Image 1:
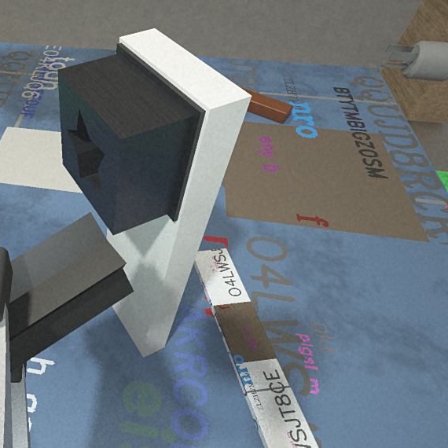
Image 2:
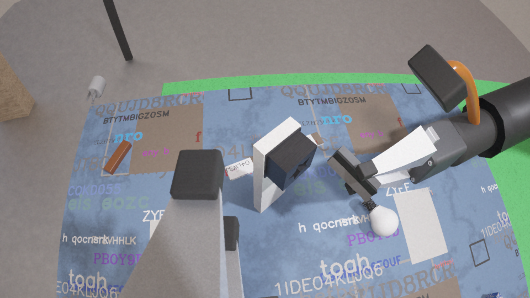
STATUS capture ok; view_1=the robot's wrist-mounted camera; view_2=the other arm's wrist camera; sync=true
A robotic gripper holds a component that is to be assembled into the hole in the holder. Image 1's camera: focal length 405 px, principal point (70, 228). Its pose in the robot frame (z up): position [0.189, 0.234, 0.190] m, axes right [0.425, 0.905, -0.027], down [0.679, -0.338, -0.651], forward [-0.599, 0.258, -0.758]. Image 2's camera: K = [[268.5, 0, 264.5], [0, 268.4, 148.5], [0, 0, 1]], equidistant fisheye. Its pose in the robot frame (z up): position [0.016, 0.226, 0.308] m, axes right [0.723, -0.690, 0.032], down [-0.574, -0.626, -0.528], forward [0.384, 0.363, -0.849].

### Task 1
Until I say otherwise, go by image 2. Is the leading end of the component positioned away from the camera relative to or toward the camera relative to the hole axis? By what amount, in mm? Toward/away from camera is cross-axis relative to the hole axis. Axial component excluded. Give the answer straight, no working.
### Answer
16.0 mm away

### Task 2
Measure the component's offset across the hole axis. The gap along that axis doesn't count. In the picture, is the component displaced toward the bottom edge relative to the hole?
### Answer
No

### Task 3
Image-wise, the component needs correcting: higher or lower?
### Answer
Lower

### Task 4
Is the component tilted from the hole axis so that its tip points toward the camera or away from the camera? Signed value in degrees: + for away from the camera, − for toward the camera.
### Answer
-14

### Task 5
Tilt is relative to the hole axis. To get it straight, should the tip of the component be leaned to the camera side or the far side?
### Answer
Lean it 14° to the far side.

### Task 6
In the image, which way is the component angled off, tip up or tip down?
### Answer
Tip up
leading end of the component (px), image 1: (107, 249)
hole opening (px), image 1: (85, 154)
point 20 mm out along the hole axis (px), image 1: (19, 175)
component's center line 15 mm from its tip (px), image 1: (51, 284)
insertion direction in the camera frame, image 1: [0.90, -0.34, 0.26]
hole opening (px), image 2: (299, 169)
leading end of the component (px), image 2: (334, 154)
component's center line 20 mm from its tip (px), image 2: (350, 170)
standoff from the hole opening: 10.7 mm
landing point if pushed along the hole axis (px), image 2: (324, 146)
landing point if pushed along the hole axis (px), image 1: (148, 232)
